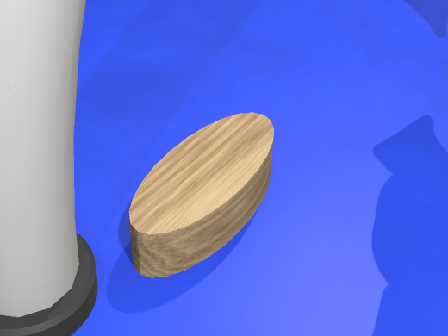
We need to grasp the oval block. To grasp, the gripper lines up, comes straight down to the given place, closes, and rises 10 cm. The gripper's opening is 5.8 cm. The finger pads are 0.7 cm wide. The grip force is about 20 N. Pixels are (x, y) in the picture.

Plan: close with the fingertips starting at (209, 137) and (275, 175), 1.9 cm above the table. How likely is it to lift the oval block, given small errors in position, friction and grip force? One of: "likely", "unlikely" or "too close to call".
likely
